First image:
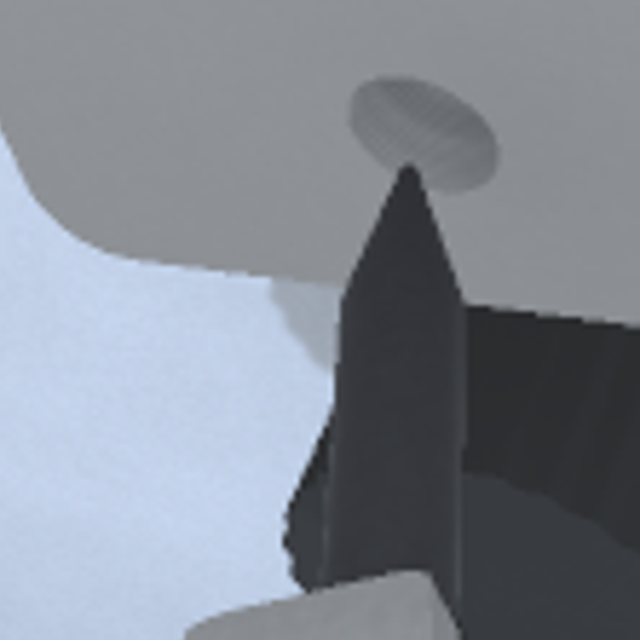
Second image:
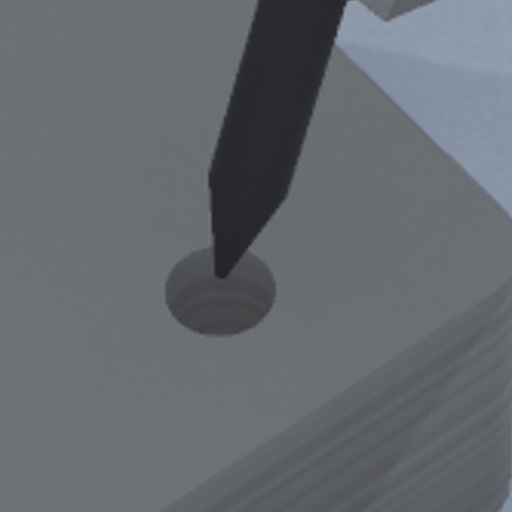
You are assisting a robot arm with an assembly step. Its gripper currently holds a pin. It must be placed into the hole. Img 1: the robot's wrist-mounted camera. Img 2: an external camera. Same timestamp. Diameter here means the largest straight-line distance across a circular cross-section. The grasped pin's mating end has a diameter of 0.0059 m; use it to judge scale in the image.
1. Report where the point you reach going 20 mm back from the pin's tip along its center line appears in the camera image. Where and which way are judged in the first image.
(393, 512)

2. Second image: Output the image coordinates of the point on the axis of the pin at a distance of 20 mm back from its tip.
(285, 58)

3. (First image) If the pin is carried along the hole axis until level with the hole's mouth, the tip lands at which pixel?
(424, 137)

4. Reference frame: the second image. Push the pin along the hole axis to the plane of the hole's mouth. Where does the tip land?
(221, 292)

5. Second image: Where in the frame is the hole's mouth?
(220, 291)

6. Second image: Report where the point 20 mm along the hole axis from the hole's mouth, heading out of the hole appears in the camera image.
(211, 120)

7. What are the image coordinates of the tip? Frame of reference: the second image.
(220, 274)

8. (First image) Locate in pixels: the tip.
(408, 170)

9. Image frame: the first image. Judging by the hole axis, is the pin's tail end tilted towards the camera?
yes

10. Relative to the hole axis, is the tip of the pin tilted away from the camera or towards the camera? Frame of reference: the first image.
away

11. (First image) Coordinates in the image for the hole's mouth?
(423, 135)

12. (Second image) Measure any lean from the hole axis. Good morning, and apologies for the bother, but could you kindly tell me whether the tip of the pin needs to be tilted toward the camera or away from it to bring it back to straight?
Away
